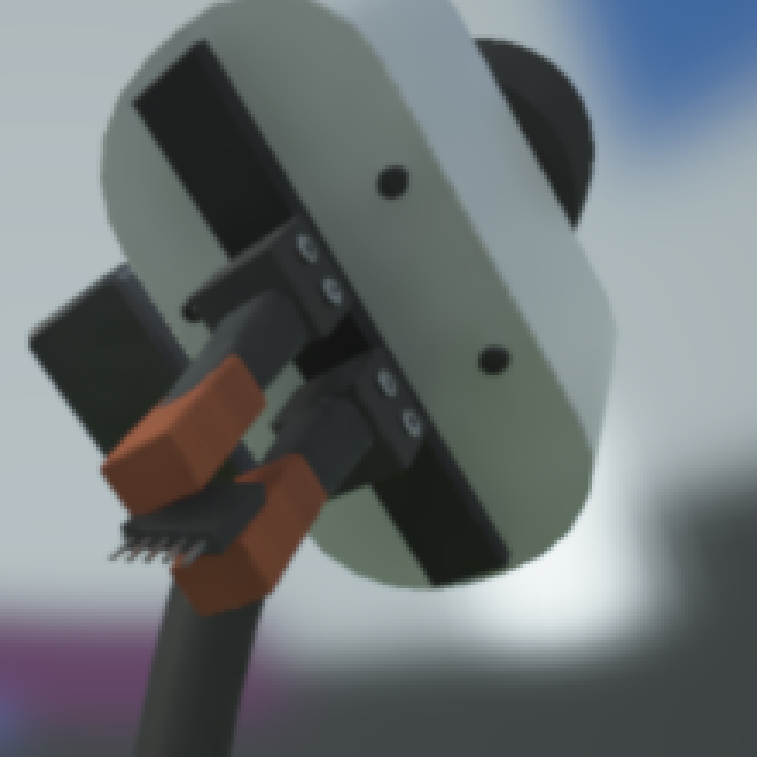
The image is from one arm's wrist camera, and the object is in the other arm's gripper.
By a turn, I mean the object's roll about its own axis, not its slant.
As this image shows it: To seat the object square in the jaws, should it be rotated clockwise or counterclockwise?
counterclockwise
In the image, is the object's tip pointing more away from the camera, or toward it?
toward
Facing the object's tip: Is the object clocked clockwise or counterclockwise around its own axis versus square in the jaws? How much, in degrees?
23.0 degrees clockwise
